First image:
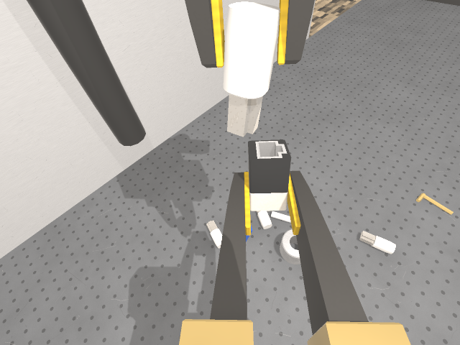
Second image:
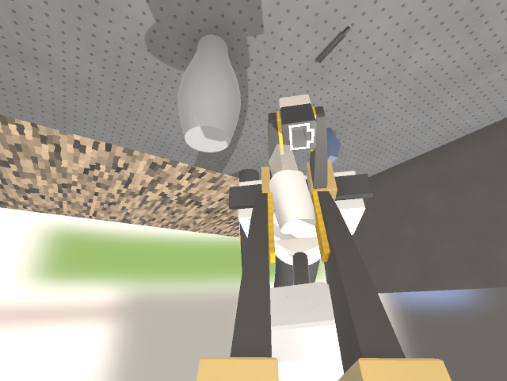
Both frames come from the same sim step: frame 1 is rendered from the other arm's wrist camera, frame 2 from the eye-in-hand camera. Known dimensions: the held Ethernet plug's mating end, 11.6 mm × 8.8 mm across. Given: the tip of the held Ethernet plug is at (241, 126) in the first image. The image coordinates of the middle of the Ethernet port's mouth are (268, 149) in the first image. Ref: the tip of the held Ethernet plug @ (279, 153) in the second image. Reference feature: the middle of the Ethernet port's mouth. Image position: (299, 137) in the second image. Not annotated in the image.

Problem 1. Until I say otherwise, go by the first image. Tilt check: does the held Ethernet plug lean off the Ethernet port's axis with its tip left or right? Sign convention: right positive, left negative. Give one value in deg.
-8

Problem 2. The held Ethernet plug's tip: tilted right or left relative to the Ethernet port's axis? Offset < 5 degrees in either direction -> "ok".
Left

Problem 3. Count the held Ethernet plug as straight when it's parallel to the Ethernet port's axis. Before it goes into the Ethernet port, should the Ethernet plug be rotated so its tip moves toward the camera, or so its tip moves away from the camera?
It should be rotated so its tip moves toward the camera.

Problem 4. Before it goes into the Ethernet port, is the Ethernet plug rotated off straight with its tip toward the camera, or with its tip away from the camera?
It's rotated with its tip away from the camera.

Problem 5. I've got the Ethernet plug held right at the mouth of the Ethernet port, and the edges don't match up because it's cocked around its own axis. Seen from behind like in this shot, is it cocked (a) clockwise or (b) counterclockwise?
a

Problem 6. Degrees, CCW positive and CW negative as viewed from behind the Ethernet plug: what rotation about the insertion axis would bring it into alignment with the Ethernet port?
24°

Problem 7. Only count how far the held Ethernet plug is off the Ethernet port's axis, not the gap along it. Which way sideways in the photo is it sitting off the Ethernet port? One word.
left
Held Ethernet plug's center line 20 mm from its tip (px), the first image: (247, 73)
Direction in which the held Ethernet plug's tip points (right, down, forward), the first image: [-0.06, 0.70, 0.71]
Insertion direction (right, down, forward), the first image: [0.06, 0.83, 0.55]
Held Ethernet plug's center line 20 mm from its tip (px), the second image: (288, 188)
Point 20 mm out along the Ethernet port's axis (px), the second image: (304, 164)
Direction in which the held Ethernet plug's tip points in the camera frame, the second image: [-0.14, -0.82, 0.56]
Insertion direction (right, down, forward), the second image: [0.02, -0.72, 0.69]
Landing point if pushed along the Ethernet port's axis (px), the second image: (278, 140)
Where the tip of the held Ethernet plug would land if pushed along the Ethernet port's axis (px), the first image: (242, 150)

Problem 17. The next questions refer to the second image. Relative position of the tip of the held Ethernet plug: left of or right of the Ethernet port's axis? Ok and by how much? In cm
1.02 cm left
